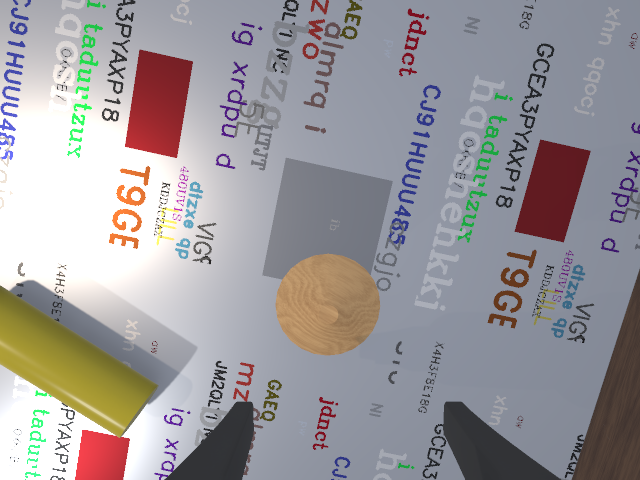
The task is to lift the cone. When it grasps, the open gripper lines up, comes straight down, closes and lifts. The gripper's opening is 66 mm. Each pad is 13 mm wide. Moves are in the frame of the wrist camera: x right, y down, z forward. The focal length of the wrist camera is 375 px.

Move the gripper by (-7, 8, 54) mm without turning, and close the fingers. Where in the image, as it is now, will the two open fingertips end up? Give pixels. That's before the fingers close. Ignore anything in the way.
(259, 380) and (393, 380)

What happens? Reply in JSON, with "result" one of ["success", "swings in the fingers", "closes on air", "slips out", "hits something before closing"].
{"result": "closes on air"}

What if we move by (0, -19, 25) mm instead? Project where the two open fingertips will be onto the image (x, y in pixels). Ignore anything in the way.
(264, 342) and (423, 342)

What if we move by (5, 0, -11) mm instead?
(263, 433) and (470, 433)

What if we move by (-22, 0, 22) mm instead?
(209, 392) and (372, 392)

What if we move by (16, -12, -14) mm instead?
(297, 399) and (510, 398)
